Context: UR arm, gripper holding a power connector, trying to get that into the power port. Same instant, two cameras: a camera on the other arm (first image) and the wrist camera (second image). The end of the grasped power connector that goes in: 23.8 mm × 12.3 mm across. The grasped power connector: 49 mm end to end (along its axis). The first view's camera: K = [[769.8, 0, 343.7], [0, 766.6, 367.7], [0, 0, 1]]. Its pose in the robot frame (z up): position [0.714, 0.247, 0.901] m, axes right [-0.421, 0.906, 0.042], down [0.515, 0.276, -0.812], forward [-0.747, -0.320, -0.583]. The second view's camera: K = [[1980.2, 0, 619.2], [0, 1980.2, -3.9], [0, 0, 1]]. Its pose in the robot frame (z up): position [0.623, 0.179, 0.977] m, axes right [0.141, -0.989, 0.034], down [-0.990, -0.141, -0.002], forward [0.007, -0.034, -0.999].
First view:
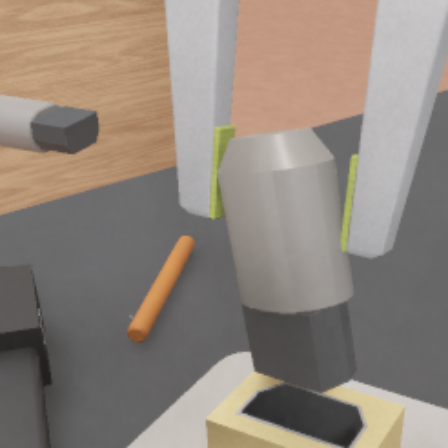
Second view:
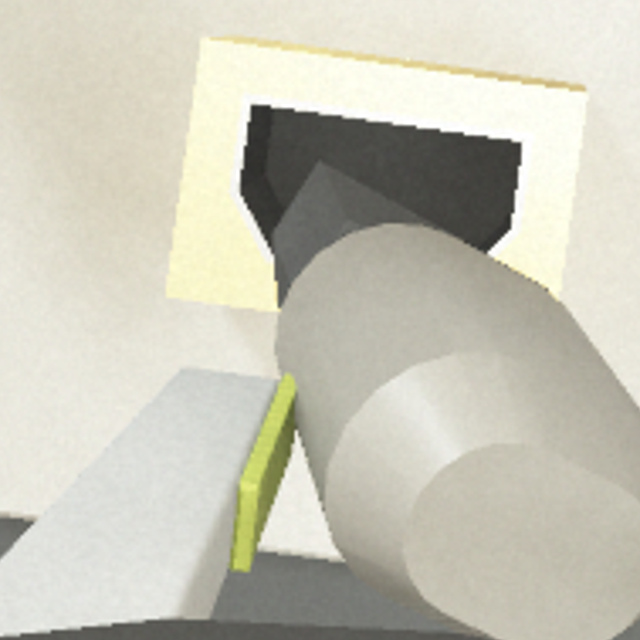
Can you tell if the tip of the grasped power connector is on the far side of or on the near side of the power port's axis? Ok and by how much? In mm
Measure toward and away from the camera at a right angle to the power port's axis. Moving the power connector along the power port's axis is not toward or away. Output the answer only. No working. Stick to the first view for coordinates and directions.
7.6 mm to the far side
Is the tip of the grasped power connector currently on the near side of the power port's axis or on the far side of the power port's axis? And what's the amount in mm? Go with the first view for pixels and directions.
7.6 mm to the far side
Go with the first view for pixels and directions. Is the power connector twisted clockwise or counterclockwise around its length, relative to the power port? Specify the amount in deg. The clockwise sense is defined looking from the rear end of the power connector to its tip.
24° clockwise
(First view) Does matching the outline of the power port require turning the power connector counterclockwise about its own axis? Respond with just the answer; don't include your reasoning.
Yes
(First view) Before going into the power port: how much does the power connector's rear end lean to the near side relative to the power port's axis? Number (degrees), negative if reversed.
-16
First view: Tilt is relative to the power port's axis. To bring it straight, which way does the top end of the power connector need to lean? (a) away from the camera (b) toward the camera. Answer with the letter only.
b
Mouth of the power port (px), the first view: (307, 412)
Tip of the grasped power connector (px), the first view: (309, 373)
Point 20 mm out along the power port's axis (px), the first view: (308, 331)
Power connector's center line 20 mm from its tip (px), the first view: (294, 281)
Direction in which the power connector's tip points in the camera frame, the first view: [0.14, 0.93, 0.33]
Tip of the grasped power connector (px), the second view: (396, 283)
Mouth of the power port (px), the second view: (377, 194)
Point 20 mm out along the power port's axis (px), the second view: (355, 219)
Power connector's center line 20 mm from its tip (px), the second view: (442, 373)
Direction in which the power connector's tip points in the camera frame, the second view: [-0.28, -0.21, 0.94]
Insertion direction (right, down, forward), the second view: [-0.03, 0.00, 1.00]
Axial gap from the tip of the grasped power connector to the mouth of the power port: 4.6 mm
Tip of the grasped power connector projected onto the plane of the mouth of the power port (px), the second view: (400, 276)
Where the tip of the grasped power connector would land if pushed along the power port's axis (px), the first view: (309, 390)
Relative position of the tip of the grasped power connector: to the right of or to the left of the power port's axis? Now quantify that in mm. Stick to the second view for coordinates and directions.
2.0 mm right
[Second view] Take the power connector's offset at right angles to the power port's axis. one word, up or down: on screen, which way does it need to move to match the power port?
up
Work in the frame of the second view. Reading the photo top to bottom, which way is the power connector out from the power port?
Toward the bottom
